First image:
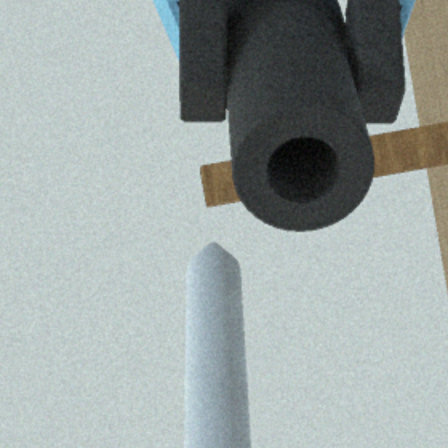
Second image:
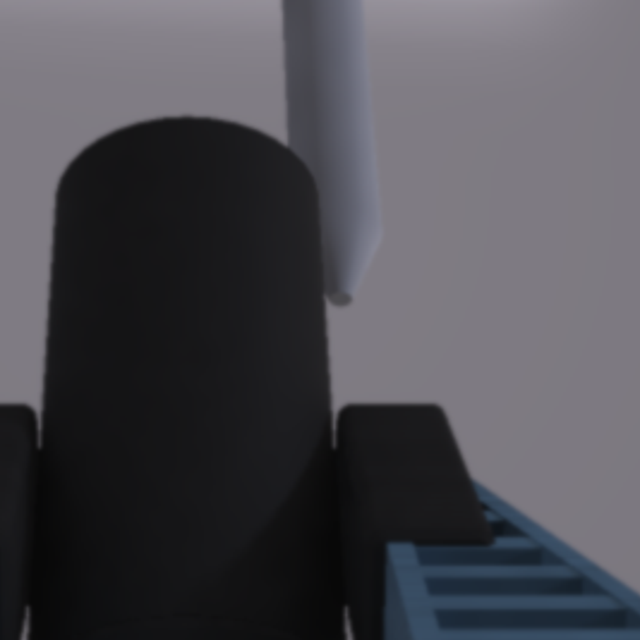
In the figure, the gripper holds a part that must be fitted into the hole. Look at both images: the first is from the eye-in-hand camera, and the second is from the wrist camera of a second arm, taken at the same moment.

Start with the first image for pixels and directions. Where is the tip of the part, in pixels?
[213, 247]
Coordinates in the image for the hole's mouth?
[303, 170]
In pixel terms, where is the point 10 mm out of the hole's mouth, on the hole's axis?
[309, 201]
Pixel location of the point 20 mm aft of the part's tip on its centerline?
[214, 316]
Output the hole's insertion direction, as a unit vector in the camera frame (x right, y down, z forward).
[-0.05, -0.58, 0.81]
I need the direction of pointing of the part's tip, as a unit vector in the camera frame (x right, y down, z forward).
[-0.04, -0.57, 0.82]
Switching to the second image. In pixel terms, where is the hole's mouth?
[186, 204]
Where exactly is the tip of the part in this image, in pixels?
[340, 299]
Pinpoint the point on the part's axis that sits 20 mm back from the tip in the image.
[330, 136]
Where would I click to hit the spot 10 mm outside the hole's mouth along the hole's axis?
[186, 118]
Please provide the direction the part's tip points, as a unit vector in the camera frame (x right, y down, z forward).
[-0.01, 0.75, -0.66]
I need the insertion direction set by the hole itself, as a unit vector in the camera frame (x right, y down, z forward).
[0.00, 0.75, -0.66]
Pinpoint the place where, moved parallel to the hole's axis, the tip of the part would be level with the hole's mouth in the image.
[340, 303]
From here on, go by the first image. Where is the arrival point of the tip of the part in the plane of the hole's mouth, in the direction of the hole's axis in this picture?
[213, 246]
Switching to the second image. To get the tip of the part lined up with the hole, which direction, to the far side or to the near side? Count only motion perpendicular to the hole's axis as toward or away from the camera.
near side
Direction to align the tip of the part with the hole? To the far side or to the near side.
near side
